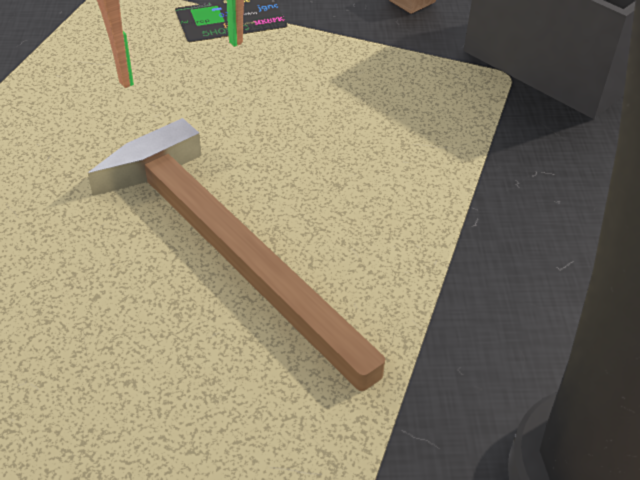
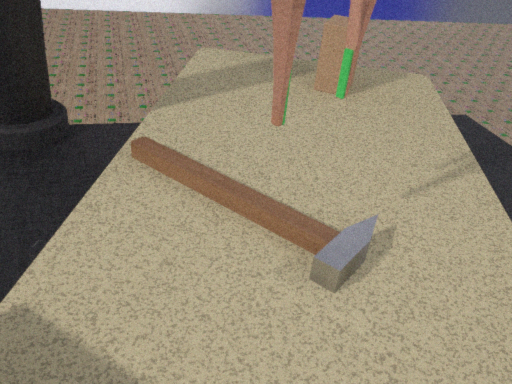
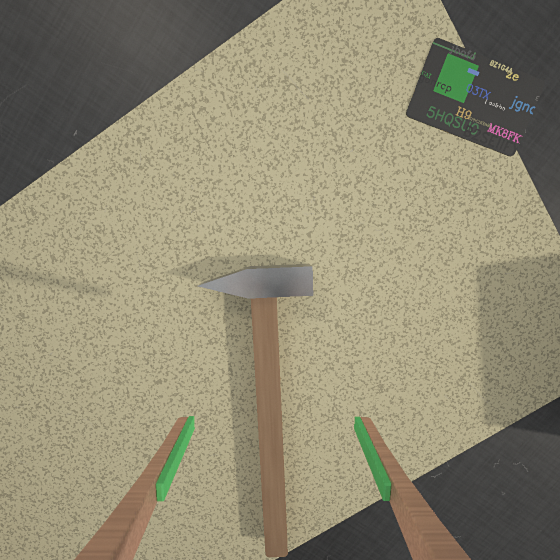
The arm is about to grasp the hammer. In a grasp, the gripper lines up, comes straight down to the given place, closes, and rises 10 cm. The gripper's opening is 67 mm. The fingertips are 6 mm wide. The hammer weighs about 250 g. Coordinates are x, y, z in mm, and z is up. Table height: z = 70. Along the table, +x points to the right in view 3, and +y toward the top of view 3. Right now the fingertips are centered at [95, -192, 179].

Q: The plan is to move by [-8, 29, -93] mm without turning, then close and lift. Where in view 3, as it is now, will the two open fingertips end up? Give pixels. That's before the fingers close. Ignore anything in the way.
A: [217, 303] and [310, 304]

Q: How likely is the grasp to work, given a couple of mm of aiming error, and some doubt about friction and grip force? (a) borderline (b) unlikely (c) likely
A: a

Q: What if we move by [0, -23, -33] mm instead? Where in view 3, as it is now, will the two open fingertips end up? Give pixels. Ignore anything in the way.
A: [213, 422] and [336, 423]

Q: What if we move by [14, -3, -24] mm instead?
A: [235, 396] and [368, 396]

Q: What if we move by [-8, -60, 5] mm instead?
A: [179, 557] and [334, 557]

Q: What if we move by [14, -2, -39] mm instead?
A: [239, 381] and [360, 381]
